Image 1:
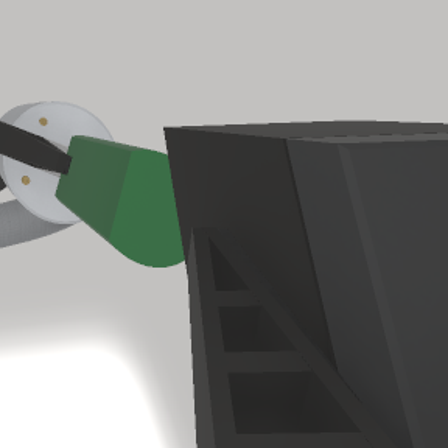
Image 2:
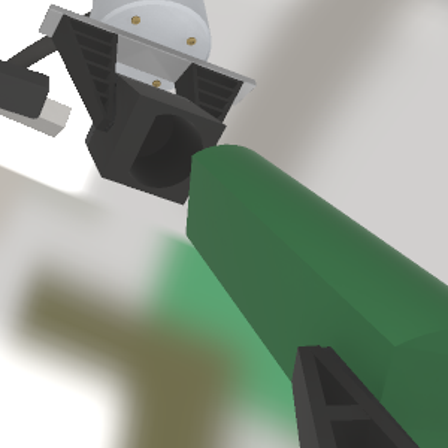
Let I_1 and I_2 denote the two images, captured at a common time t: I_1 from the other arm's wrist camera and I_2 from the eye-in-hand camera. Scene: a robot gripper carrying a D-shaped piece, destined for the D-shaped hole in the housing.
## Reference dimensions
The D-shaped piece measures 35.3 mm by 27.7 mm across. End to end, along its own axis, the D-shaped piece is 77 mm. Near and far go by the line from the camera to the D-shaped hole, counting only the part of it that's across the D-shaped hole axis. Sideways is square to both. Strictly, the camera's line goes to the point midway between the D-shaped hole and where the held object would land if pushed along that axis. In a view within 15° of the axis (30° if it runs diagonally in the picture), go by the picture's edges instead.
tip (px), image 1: (151, 206)
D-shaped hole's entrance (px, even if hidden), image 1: (280, 226)
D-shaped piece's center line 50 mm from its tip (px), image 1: (101, 182)
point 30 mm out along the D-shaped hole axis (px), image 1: (203, 199)
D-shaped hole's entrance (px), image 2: (162, 152)
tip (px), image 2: (219, 194)
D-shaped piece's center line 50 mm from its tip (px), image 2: (324, 299)
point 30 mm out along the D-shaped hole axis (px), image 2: (188, 180)
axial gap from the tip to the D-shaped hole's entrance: 57 mm
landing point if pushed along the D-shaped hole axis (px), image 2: (162, 136)
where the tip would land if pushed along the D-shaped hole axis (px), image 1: (270, 263)
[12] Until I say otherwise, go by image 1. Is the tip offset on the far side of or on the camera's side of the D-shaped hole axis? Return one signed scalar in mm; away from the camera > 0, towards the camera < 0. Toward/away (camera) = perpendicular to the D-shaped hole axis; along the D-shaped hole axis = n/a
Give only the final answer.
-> -1
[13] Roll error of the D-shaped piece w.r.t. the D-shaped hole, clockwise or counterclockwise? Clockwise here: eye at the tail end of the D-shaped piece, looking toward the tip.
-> counterclockwise
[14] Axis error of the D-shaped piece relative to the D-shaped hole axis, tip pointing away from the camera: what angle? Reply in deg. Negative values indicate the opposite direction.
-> -1
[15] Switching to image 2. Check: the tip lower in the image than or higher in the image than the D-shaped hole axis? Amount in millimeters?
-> higher, 8 mm
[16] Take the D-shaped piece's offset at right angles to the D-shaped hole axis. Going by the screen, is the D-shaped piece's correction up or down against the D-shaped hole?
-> The correction is down on the screen.
